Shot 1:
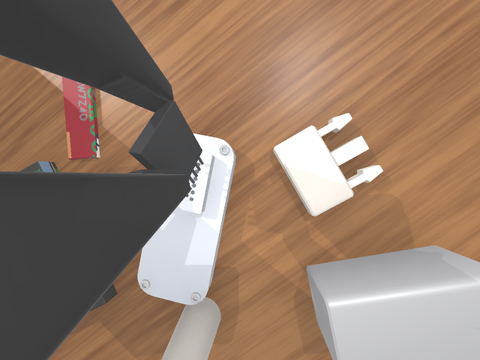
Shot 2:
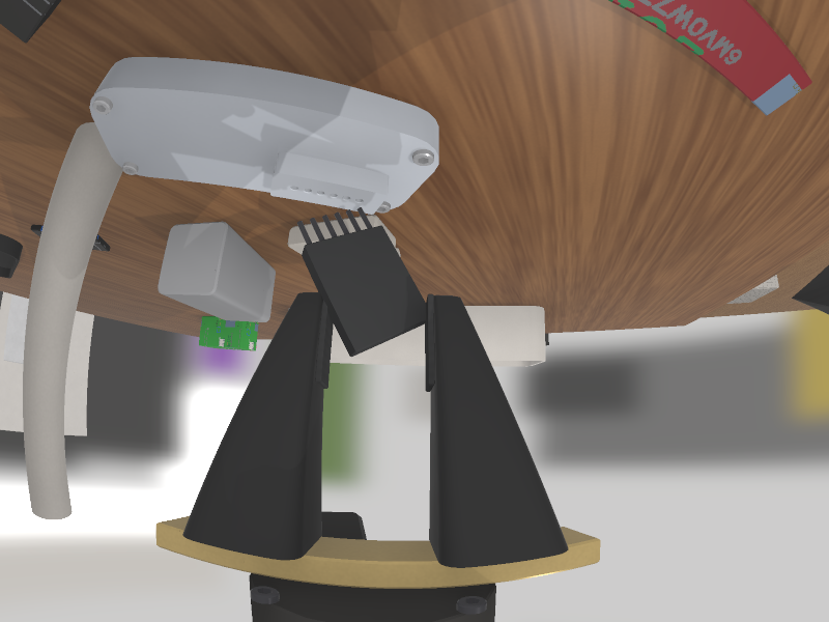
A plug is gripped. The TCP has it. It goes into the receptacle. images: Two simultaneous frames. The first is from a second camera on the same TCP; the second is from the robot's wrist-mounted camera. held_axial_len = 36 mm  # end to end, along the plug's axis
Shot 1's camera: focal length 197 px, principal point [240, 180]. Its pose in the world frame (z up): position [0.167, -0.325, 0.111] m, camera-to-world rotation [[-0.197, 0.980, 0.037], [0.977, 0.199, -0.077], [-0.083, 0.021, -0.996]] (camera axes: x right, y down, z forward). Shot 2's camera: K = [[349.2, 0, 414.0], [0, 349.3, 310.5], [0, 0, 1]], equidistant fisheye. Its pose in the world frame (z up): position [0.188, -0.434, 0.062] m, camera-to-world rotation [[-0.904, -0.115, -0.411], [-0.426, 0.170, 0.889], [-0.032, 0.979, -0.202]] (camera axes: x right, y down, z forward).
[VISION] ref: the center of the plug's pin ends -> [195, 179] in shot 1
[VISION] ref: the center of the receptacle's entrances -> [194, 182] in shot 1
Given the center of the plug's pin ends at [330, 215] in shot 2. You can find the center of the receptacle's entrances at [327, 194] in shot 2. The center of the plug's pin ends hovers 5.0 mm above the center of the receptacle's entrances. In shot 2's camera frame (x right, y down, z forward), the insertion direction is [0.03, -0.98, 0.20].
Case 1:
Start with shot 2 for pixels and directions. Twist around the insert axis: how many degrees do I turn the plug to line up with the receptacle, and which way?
2.9°, counterclockwise

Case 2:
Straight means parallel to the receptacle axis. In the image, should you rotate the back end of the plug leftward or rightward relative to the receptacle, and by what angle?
Leftward, 29.2°

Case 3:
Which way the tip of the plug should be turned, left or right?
It should be turned to the right.

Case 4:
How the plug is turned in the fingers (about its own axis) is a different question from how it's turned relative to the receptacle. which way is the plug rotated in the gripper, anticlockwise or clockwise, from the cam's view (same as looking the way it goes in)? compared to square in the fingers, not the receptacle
clockwise

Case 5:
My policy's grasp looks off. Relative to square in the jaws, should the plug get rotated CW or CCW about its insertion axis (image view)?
CCW

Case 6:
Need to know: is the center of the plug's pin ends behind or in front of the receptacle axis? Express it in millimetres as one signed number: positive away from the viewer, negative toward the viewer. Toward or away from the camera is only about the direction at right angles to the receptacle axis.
1.7

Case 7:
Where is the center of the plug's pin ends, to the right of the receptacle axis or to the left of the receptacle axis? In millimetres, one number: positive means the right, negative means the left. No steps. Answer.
1.7

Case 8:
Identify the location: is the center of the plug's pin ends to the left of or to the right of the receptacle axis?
Right

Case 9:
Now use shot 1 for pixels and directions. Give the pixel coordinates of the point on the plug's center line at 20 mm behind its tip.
[175, 153]

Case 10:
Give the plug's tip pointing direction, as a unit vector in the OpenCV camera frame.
[0.17, 0.47, 0.86]

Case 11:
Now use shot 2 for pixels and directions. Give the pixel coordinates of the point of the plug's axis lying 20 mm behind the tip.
[363, 279]

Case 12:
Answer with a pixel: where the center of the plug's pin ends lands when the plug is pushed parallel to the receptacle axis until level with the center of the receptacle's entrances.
[332, 198]

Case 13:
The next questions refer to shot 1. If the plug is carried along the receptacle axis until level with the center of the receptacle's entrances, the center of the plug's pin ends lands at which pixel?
[198, 178]
